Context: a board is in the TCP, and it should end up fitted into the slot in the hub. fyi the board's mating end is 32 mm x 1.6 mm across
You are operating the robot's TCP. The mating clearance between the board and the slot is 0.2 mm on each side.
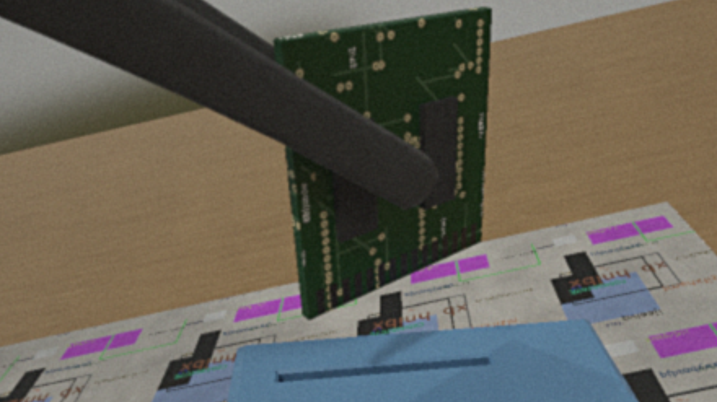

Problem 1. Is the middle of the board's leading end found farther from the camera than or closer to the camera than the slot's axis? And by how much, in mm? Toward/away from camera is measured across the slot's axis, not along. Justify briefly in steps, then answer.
Leading end at (400, 276), slot at (386, 367)
Gap along the axis ≈ 15.9 mm
Pushed straight in, it lands at (402, 365)
Its miss has a component of 1.1 px farther from the camera
Scale that way ≈ 4.07 px/mm
Offset = 1.1 / 4.07 = 0.3 mm
Answer: farther, 0.3 mm
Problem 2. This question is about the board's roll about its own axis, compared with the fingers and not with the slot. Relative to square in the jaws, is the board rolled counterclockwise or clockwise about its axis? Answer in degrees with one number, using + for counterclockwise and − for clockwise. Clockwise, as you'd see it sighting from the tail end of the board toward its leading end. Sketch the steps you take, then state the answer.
Across its leading end, its midline runs from (305, 319) to (477, 241)
Square in the fingers, that would run from (287, 296) to (502, 258)
So it's rolled about 23° counterclockwise
Answer: 23
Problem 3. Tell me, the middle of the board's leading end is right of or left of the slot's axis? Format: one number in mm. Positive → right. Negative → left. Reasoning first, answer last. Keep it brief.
Leading end at (400, 276), slot at (386, 367)
Gap along the axis ≈ 15.9 mm
Pushed straight in, it lands at (402, 365)
Its miss has a component of 15.9 px right
Scale that way ≈ 6.54 px/mm
Offset = 15.9 / 6.54 = 2.4 mm
Answer: 2.4
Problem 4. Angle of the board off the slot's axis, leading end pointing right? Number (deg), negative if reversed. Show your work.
Leading end at (400, 276)
30 mm back along its center line: (396, 62)
If it were straight, that would be at (396, 62)
The difference has a component of 0.0 px left
At about 8.29 px/mm, that's 0.0 / 8.29 = 0.0 mm
Its tail end leans asin(0.0 / 30) = 0° that way
Answer: 0
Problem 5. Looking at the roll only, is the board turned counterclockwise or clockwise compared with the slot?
counterclockwise
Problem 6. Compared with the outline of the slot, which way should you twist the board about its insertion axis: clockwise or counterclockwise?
Twist it clockwise.
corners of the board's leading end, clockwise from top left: (302, 316), (474, 239), (481, 243), (309, 321)
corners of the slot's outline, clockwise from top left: (278, 371), (488, 354), (491, 362), (277, 380)
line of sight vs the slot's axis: 52°
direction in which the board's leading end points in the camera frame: [-0.01, 0.88, 0.48]
